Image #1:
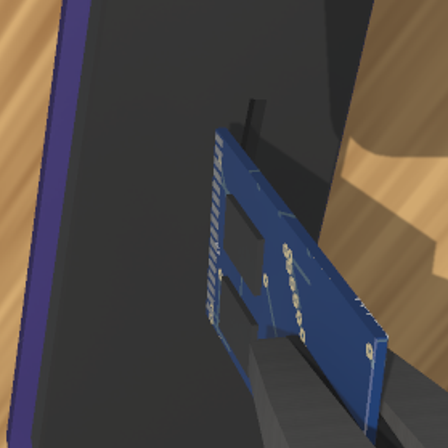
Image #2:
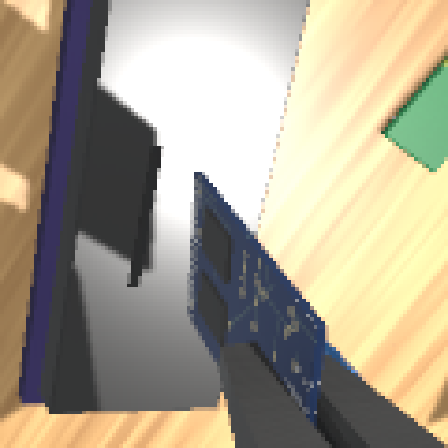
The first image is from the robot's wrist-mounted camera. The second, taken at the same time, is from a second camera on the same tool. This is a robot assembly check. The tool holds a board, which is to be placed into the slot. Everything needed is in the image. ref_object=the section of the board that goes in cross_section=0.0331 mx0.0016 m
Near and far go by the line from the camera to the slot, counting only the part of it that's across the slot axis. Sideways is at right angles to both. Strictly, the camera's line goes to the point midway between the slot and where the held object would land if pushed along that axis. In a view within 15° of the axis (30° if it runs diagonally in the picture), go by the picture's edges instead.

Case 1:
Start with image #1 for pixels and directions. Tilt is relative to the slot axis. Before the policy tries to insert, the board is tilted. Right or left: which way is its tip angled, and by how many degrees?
Left, 3 degrees
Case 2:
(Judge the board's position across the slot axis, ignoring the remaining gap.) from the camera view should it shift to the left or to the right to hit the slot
to the right
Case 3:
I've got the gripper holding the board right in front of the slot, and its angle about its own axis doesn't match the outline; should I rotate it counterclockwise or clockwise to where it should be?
Rotate it 7° clockwise.
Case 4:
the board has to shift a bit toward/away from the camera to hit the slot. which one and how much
away, 4 mm
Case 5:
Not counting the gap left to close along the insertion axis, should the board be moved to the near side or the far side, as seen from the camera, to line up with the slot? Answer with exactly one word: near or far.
far
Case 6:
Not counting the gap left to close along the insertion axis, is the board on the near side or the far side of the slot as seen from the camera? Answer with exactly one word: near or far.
near
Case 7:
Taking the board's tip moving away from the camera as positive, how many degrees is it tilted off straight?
-3°
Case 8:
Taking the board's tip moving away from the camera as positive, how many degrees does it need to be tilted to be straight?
3°
